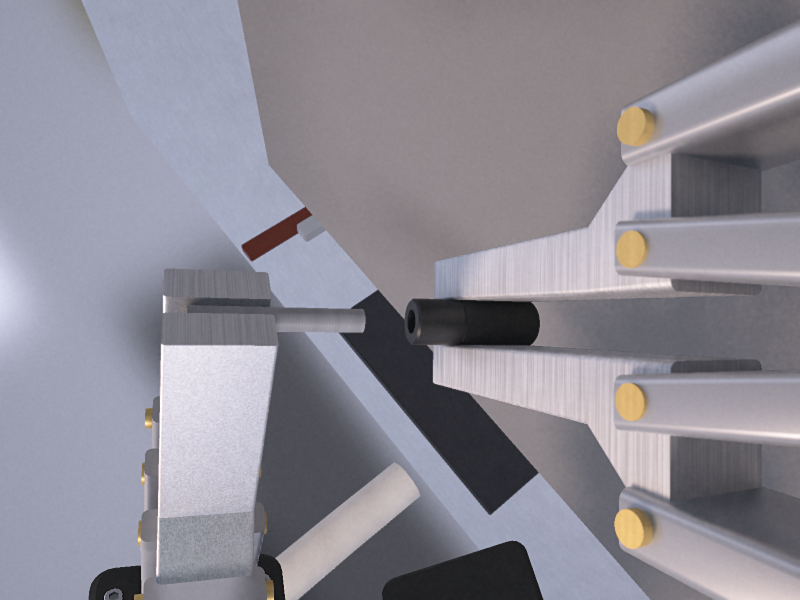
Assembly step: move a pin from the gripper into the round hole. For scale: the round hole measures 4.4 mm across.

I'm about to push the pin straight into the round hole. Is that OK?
Yes. It's lined up and straight, so push it straight in.
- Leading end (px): (362, 320)
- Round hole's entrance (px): (411, 321)
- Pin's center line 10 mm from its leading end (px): (305, 319)
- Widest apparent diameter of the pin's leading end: 23 px
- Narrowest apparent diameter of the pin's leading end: 6 px
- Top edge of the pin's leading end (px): (362, 309)
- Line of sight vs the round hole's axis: 70°
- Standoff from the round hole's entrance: 9 mm
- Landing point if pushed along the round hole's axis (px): (411, 321)
